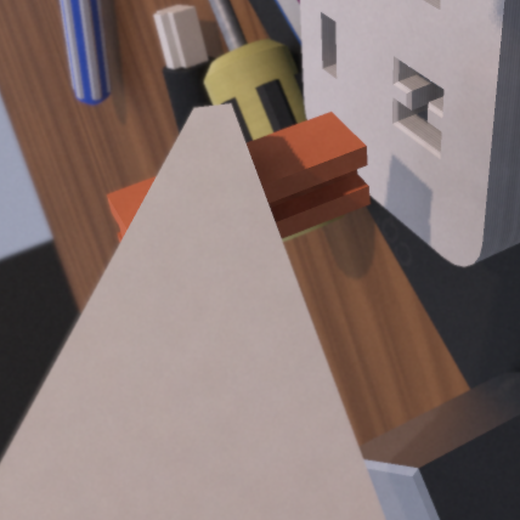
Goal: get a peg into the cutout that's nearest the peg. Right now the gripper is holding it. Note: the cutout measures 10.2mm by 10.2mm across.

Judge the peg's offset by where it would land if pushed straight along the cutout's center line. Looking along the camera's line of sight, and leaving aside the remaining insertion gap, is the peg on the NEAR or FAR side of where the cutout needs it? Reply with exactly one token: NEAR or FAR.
FAR
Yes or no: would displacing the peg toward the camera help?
Yes
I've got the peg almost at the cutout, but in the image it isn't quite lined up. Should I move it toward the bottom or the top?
top
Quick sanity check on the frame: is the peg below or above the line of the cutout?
Below
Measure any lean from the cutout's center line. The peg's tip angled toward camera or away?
toward
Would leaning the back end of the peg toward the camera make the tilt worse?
No
